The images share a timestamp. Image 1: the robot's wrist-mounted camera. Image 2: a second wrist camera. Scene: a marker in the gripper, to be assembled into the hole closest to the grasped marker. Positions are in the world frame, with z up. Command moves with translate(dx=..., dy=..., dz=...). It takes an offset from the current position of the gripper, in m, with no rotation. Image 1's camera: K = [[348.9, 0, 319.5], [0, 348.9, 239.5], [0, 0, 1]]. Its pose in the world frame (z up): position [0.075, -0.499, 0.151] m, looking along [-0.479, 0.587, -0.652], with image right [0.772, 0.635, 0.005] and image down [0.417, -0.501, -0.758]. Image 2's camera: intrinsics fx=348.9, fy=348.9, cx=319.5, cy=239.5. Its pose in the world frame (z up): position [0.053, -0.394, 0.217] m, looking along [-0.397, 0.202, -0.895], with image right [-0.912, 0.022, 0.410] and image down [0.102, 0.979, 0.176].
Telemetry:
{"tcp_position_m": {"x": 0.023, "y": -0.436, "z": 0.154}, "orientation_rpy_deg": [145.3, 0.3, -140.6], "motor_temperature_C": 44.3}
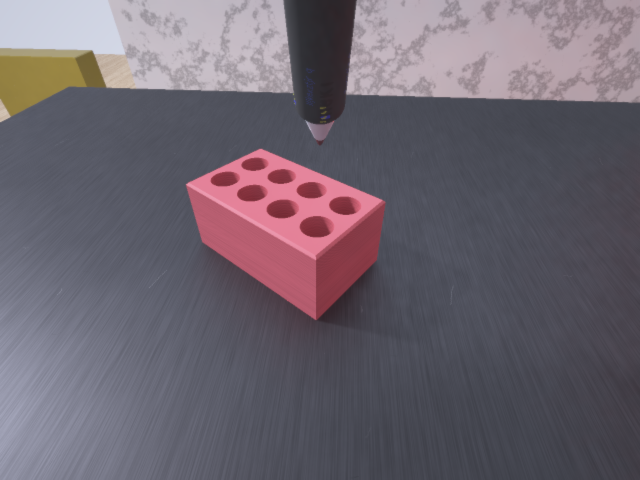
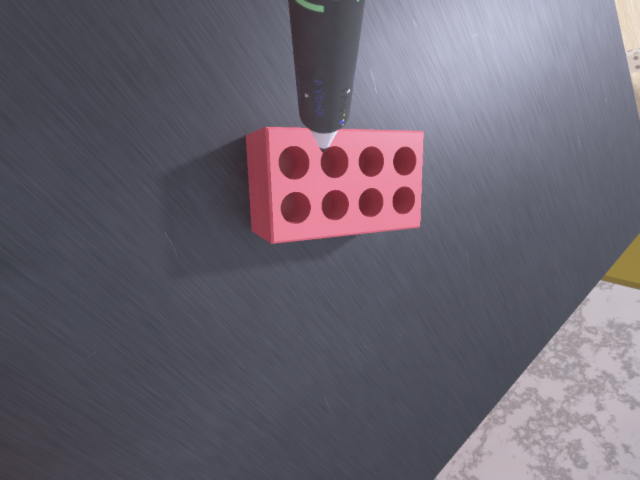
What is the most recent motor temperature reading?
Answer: 44.3 C

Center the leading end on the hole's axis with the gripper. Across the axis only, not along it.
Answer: translate(dx=-0.005, dy=0.004, dz=0.000)
